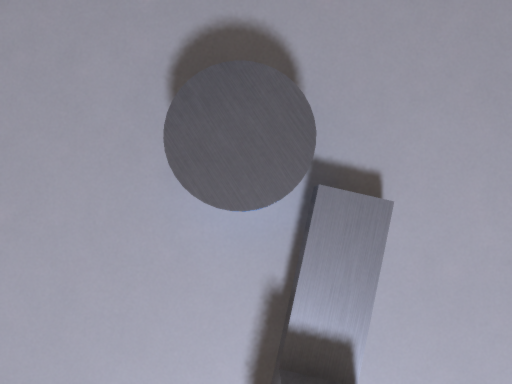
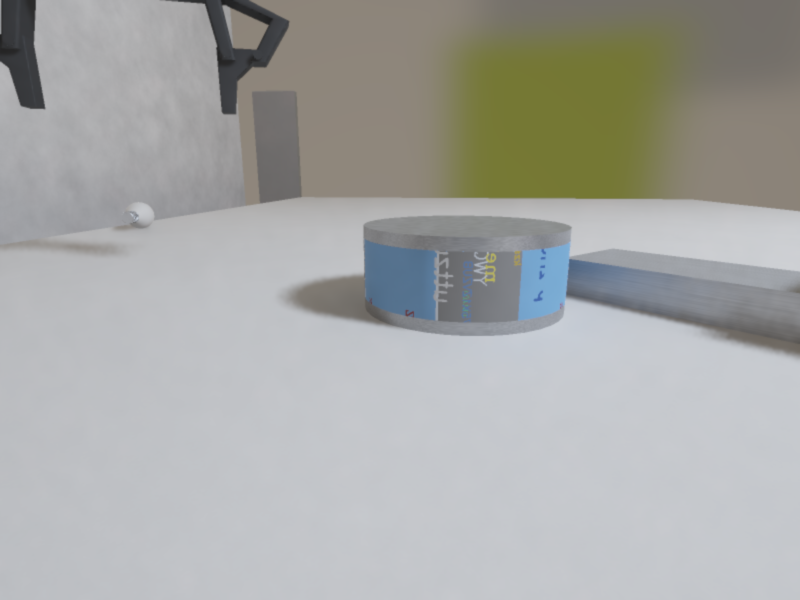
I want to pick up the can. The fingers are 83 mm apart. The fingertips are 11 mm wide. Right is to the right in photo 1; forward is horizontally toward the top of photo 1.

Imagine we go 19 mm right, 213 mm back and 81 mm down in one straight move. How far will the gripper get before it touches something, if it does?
About 145 mm
